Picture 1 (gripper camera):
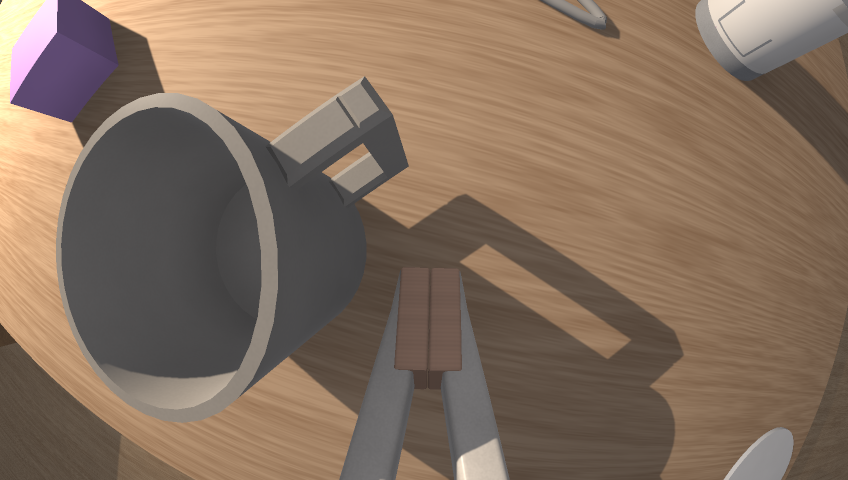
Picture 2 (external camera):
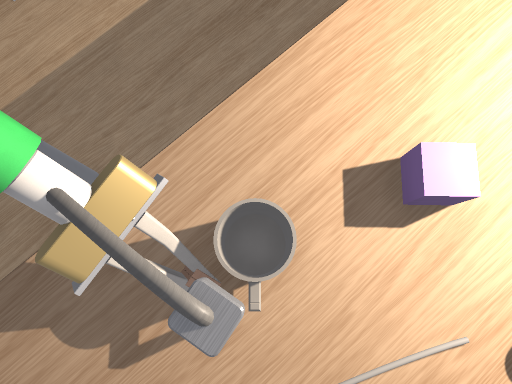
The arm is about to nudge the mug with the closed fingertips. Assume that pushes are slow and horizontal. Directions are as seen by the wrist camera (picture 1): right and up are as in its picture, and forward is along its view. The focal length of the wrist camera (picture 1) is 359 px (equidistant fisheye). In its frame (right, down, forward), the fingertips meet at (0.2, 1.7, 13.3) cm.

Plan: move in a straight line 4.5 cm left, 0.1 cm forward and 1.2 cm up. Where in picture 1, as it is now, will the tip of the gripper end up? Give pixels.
(313, 250)

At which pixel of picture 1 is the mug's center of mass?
(253, 242)

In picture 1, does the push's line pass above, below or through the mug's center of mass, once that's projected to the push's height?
Through it

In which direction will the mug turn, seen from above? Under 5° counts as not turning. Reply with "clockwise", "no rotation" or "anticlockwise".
no rotation
